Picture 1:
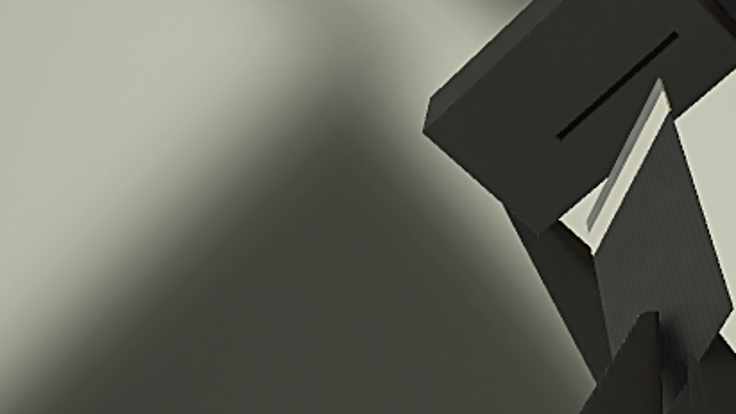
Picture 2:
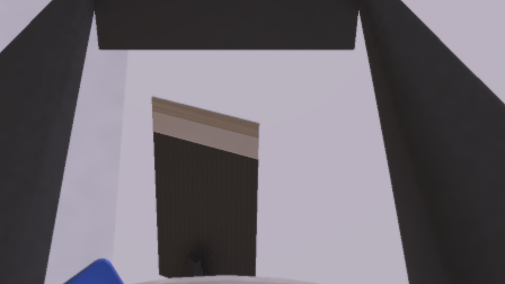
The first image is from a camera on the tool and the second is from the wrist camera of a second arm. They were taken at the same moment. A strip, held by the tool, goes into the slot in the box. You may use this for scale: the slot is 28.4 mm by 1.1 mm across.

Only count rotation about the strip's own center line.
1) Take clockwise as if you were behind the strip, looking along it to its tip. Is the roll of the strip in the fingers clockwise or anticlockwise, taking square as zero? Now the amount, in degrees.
Clockwise, 29°
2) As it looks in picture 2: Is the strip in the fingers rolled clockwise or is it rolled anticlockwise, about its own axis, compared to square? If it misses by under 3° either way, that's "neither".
Anticlockwise
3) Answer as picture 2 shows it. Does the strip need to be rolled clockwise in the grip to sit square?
Yes
